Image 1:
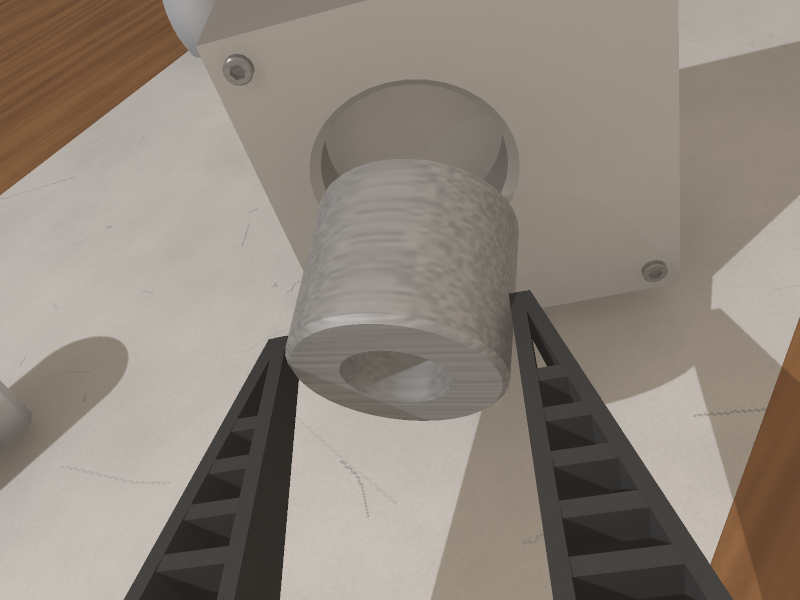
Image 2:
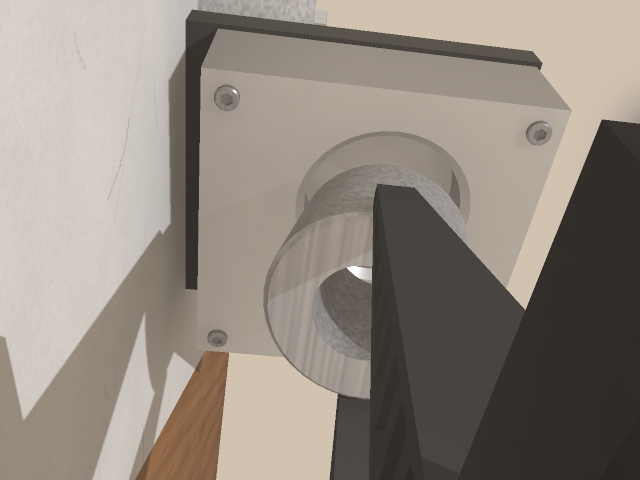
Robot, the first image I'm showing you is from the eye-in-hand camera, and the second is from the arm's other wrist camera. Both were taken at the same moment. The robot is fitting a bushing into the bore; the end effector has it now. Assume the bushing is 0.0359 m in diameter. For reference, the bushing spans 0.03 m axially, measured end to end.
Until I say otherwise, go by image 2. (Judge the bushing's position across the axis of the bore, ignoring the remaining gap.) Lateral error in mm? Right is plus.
-1.4 mm

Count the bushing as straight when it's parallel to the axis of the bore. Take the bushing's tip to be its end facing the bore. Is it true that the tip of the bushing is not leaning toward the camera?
Yes

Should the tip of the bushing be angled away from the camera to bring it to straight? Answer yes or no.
no

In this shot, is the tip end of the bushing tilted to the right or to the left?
It's tilted to the right.

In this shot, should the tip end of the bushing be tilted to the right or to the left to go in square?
It should be tilted to the left.
